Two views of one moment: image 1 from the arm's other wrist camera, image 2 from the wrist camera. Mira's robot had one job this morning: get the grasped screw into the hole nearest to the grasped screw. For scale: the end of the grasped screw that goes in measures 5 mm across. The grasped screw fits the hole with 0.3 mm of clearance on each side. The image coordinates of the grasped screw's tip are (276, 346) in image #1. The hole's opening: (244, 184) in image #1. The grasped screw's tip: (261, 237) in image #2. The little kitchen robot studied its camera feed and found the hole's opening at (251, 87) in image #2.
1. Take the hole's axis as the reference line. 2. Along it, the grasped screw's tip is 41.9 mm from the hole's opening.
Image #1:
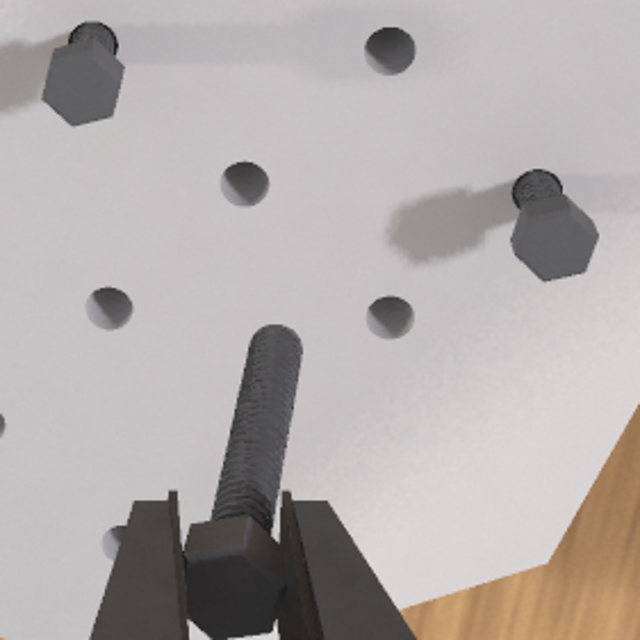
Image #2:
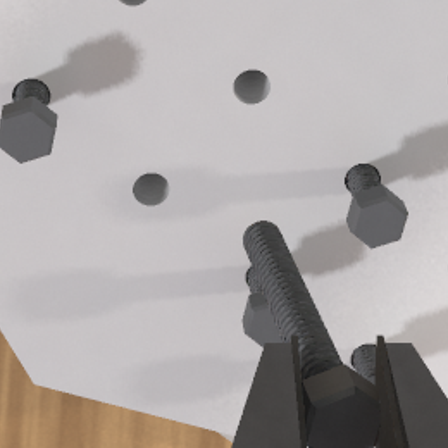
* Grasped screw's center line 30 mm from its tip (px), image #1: (239, 533)
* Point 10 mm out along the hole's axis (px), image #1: (244, 221)
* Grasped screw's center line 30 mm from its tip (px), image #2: (324, 380)
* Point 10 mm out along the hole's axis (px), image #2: (258, 113)
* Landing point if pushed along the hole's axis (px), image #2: (232, 101)
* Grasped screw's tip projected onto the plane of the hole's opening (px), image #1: (271, 167)
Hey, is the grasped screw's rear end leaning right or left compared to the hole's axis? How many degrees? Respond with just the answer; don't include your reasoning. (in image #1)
Left, 6°
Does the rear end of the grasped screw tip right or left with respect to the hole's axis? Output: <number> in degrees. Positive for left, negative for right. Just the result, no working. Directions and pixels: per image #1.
+6
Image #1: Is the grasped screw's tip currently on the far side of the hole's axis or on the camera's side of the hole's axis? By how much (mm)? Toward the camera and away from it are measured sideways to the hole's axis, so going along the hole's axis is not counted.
Camera's side, 2.1 mm
